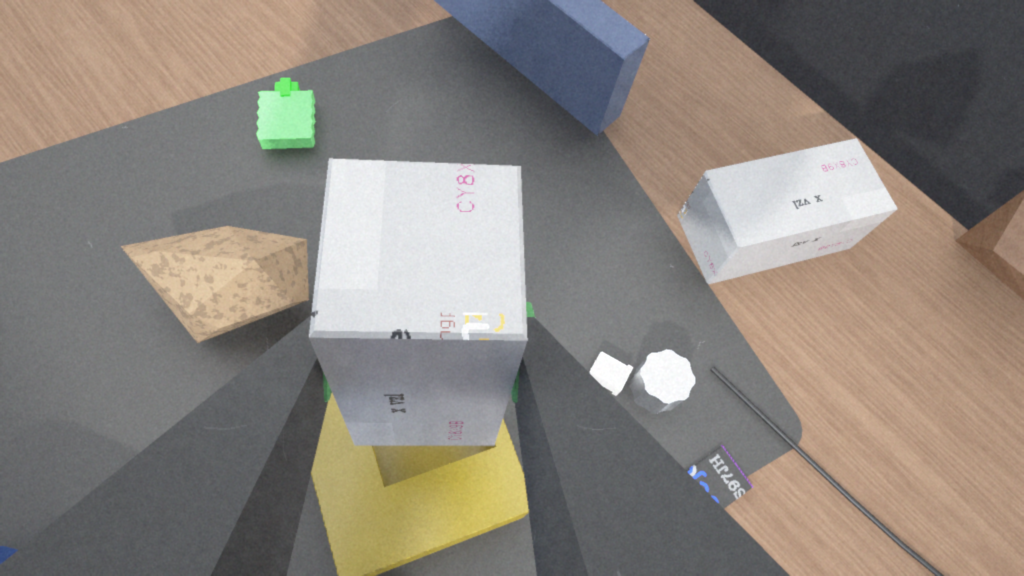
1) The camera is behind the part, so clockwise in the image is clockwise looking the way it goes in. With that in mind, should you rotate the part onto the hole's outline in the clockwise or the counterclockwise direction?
Rotate it in the counterclockwise direction.
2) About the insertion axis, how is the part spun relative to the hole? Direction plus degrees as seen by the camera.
CW 20°
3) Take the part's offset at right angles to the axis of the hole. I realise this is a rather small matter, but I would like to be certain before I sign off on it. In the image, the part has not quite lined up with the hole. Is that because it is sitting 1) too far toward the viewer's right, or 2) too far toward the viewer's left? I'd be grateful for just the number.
1
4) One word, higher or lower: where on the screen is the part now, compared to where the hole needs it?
lower
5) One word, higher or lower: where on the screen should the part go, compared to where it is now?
higher
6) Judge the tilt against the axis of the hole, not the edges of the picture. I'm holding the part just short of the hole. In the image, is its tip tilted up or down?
Down
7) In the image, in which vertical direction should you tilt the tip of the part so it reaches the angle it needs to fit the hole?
Up
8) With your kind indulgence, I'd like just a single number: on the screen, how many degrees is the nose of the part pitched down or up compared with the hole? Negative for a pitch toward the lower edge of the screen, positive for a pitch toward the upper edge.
-3°
